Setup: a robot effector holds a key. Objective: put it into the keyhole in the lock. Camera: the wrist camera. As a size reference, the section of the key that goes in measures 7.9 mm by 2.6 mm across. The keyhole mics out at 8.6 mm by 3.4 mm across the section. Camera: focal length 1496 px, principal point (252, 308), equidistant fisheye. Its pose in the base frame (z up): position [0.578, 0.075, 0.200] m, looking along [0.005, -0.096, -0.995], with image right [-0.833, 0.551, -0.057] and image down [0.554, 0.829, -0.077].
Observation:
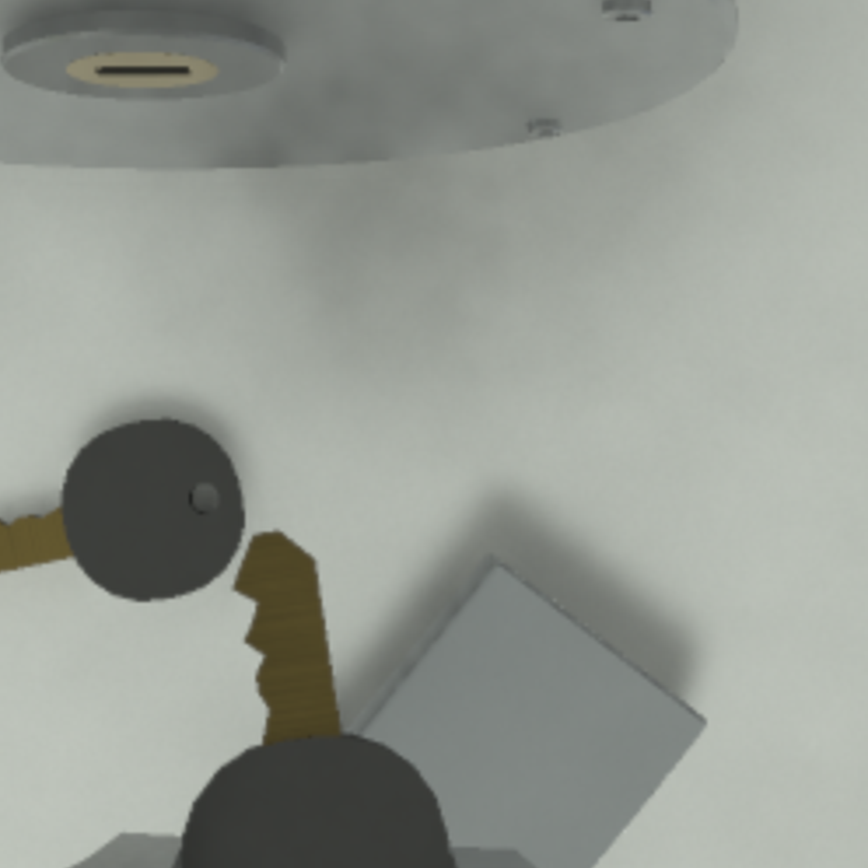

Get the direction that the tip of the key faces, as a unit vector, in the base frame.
[-0.42, -0.90, -0.10]
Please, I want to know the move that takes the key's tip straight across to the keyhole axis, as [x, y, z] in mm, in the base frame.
[9.3, -6.2, 2.9]
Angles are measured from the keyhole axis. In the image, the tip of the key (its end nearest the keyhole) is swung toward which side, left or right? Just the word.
left
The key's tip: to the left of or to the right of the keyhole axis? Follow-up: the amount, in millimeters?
Right, 11 mm
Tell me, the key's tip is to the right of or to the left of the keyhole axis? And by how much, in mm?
Right, 11 mm
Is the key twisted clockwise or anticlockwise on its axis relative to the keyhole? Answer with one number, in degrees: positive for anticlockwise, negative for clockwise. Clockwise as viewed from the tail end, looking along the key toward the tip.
0
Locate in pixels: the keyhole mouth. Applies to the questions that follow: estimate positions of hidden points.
(142, 70)
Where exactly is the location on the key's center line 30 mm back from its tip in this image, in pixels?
(316, 858)
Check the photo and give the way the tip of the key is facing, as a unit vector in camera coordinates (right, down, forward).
[-0.15, -0.97, 0.19]
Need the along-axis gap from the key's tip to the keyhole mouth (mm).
42 mm
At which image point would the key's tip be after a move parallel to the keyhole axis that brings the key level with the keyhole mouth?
(267, 76)
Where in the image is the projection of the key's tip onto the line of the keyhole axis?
(138, 533)
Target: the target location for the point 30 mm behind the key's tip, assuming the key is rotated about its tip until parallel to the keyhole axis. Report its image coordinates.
(266, 854)
